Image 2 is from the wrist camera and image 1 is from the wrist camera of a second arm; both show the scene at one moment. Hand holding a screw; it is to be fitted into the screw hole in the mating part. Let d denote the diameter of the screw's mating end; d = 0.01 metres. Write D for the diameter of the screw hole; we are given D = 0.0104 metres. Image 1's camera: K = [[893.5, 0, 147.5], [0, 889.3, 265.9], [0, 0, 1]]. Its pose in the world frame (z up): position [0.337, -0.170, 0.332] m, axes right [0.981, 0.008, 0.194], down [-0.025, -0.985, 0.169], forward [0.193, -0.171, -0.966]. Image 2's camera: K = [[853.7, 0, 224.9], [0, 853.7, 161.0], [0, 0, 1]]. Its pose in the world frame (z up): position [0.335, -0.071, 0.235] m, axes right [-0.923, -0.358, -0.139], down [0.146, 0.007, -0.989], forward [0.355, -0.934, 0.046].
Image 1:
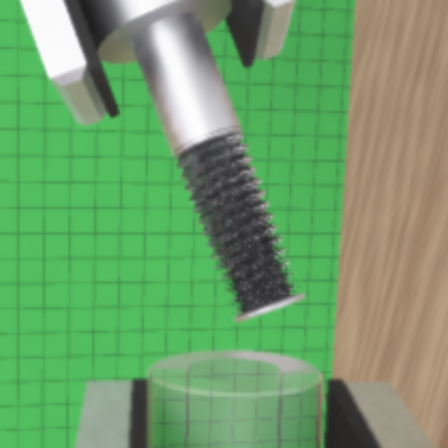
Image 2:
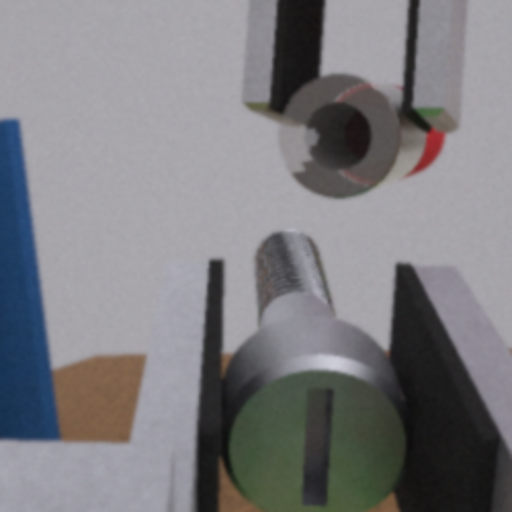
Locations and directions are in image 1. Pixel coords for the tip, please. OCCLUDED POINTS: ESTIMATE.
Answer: (270, 310)
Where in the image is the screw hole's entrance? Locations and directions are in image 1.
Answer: (234, 369)
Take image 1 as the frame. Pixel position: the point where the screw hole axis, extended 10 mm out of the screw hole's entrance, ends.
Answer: (235, 279)
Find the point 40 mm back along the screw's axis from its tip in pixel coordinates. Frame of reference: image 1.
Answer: (164, 28)
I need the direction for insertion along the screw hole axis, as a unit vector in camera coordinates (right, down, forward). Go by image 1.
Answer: [0.00, 0.99, 0.14]
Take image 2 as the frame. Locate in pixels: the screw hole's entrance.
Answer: (337, 136)
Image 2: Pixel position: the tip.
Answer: (286, 257)
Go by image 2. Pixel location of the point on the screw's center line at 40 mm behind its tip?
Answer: (309, 398)
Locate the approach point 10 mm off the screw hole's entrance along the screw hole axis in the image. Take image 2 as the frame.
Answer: (321, 137)
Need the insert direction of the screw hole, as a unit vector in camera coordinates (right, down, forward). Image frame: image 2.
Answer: [0.35, -0.04, 0.93]
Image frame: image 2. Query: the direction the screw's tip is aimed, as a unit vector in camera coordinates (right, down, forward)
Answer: [0.01, -0.27, 0.96]
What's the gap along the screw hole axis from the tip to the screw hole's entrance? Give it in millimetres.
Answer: 3 mm
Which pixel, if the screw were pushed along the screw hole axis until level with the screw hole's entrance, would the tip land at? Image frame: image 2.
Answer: (292, 254)
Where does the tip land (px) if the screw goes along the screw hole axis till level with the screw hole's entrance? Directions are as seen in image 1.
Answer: (269, 333)
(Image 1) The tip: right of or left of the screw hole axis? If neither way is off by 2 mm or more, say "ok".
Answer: Right
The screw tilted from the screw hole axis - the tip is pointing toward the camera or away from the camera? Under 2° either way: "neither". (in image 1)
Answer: Toward
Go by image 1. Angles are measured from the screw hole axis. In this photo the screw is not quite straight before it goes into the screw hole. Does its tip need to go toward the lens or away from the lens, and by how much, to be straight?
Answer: Away from the lens, 10°
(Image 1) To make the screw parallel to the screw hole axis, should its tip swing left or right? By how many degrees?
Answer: Left, 21°
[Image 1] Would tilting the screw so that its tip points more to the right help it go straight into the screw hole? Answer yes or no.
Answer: no
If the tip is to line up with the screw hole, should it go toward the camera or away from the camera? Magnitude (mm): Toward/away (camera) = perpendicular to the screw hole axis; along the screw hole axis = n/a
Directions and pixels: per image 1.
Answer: Toward, 19 mm
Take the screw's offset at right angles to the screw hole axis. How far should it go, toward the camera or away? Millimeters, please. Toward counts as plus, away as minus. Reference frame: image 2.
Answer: +13 mm
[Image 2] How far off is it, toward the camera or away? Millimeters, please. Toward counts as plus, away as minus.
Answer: -13 mm
